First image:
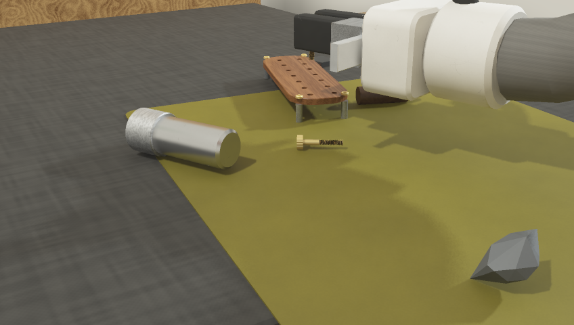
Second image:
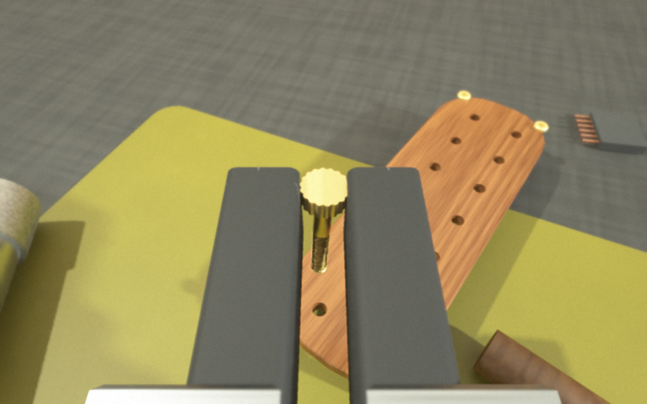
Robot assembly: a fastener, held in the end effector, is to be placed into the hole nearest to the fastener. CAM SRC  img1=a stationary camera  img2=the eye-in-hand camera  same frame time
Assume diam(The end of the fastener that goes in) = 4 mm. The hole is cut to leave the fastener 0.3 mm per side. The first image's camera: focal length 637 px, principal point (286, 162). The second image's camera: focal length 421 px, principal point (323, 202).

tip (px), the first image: (311, 59)
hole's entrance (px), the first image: (310, 94)
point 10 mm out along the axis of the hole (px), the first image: (310, 81)
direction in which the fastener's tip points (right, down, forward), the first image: [-0.02, 0.94, 0.35]
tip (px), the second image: (318, 266)
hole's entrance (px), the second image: (319, 309)
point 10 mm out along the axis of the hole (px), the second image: (319, 293)
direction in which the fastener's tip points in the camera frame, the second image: [-0.05, 0.63, 0.77]
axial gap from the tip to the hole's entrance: 26.3 mm
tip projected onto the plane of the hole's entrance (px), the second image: (319, 312)
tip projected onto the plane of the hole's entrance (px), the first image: (311, 94)

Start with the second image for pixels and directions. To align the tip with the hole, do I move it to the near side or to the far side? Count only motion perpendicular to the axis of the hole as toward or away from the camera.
far side

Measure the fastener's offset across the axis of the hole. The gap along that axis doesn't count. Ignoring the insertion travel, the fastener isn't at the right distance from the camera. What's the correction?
Move it farther from the camera.

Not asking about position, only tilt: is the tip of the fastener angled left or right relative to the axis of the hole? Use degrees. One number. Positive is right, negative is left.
-3

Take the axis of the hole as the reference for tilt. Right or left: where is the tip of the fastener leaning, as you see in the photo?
left

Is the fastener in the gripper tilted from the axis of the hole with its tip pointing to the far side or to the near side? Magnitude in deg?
0°

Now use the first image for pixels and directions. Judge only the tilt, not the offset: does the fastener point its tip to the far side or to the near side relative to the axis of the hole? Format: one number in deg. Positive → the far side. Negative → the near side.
-2

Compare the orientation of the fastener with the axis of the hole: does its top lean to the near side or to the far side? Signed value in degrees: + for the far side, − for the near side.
2
